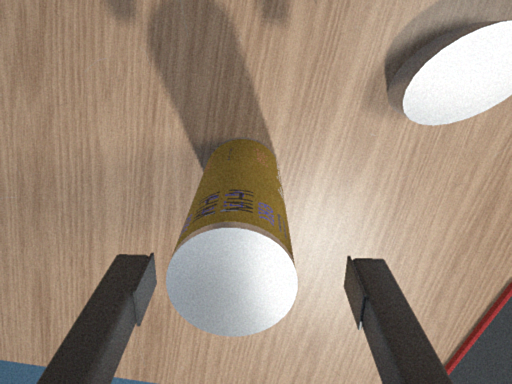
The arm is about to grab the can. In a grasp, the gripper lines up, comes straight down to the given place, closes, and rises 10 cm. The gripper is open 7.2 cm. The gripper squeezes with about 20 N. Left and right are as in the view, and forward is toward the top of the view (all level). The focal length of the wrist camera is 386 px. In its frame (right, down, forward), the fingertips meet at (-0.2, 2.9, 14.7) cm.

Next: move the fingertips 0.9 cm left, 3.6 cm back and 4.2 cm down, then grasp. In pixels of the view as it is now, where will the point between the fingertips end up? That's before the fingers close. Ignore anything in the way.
(234, 282)

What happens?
It slips out as the fingers close.

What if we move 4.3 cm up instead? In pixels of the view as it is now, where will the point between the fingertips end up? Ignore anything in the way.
(248, 357)

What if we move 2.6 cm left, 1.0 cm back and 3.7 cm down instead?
(198, 243)

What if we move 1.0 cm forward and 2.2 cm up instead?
(249, 282)

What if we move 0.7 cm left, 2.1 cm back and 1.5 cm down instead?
(236, 290)

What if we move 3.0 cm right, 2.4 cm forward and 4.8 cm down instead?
(316, 168)

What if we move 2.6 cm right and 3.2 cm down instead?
(308, 229)
